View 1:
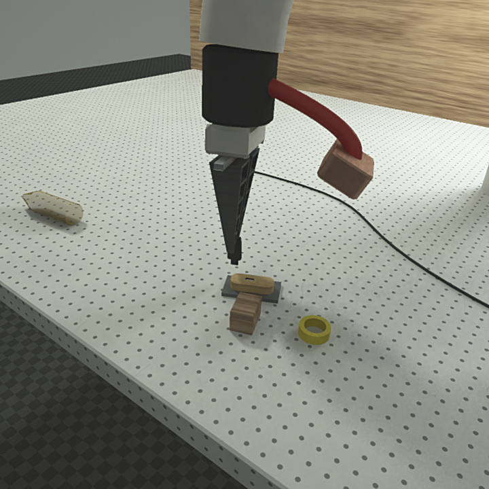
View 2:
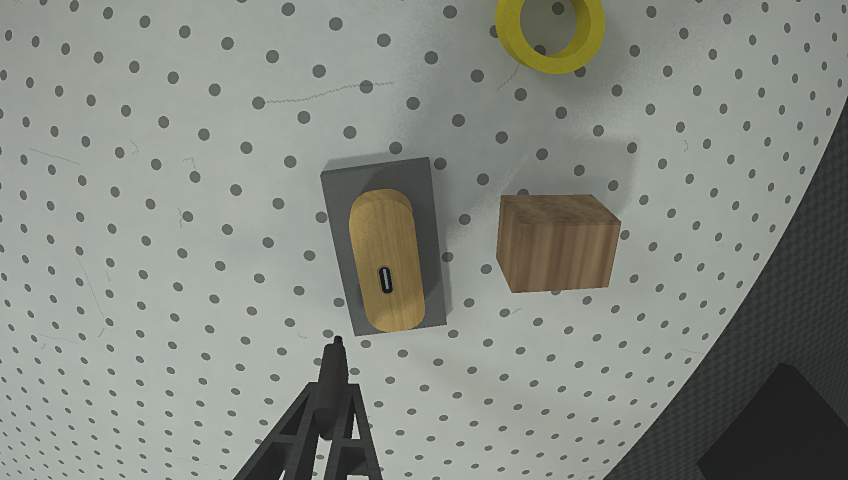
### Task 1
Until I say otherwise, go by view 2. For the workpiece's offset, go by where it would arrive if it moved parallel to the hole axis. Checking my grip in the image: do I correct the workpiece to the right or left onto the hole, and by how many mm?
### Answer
Right, 12.7 mm
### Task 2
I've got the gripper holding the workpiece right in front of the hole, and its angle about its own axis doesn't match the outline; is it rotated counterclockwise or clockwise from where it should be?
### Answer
It's rotated 6° clockwise from where it should be.
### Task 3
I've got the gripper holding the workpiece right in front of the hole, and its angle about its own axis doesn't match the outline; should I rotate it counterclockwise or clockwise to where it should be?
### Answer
Rotate it 6° counterclockwise.
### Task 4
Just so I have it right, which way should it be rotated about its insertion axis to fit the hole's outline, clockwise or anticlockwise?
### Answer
Anticlockwise
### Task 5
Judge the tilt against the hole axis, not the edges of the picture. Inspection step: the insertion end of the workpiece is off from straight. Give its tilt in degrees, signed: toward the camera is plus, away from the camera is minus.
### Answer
2°
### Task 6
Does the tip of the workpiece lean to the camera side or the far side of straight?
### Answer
It leans to the camera side, by 2°.
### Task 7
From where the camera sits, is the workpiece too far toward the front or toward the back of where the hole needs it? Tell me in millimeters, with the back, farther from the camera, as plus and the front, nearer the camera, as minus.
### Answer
+22.1 mm
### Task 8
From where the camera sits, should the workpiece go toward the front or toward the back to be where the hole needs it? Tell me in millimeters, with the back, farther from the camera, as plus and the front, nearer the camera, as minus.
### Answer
-22.1 mm
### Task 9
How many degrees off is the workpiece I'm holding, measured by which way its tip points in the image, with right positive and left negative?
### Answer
2°
